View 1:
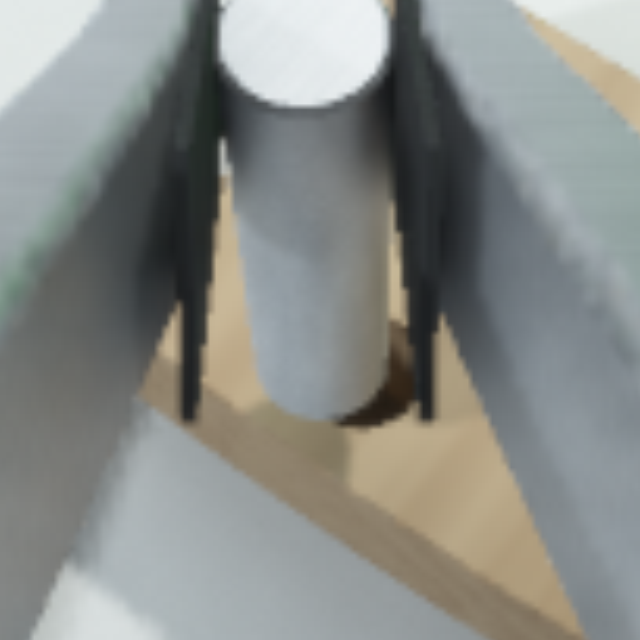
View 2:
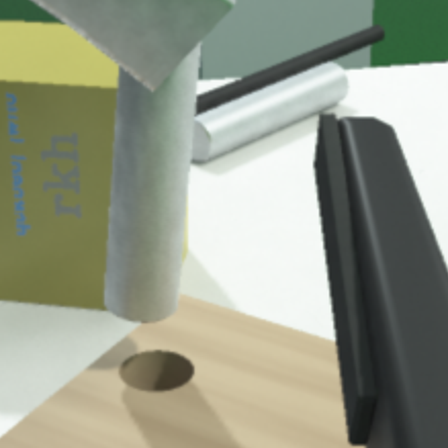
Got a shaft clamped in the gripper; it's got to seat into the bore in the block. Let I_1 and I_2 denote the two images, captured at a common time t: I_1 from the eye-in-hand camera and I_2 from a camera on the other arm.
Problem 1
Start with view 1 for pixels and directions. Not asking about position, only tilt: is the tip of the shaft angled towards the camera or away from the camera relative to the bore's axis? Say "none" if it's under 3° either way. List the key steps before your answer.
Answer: If it were straight, the shaft would be seen about 16° from end-on
It's seen about 22° from end-on
Its tail end leans 22 - 16 = 6° away from the camera, so its tip points towards the camera
So: Towards

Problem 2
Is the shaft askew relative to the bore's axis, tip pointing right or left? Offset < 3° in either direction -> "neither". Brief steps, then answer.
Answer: Tip at [321, 362]
50 mm back along its center line: [309, 154]
If it were straight, that would be at [326, 202]
The difference has a component of 20.2 px left
At about 11.72 px/mm, that's 20.2 / 11.72 = 1.7 mm
Its tail end leans asin(1.7 / 50) = 2° that way, so its tip points right
So: neither

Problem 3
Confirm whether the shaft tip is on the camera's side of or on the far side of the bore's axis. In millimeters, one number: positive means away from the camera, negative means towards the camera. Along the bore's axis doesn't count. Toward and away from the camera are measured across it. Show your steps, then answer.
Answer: View 1: tip at [321, 362], bore at [362, 369]
View 2: tip at [140, 306], bore at [156, 370]
Let g be the gap along the axis, d the offset away from view 1's camera, and s the offset to the right in view 1
s ≈ -4.6 mm
In view 1 it looks 0.4 mm out along the axis: 0.28 g + 0.96 d + 0.04 s = 0.4
In view 2 it looks 12.5 mm out along the axis: 0.84 g - 0.01 d - 0.55 s = 12.5
Solving: g = 11.8 mm, d = -2.8 mm
So: -2.8

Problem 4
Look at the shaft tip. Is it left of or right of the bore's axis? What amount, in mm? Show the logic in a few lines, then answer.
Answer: Tip at [321, 362], bore at [362, 369]
Gap along the axis ≈ 11.9 mm
Pushed straight in, it lands at [320, 389]
Its miss has a component of 40.1 px left
Scale that way ≈ 8.75 px/mm
Offset = 40.1 / 8.75 = 4.6 mm
So: 4.6 mm left
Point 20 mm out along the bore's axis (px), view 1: [367, 319]
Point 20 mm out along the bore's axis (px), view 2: [154, 281]
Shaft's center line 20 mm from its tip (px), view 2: [147, 212]
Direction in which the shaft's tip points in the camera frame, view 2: [-0.08, 0.90, 0.42]
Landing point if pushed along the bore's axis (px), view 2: [142, 358]

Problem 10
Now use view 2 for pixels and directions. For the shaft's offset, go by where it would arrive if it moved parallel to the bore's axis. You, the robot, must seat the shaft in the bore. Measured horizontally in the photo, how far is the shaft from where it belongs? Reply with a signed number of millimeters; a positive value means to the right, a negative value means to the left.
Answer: -2.8 mm

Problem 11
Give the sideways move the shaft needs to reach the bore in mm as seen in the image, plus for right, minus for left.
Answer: +2.8 mm
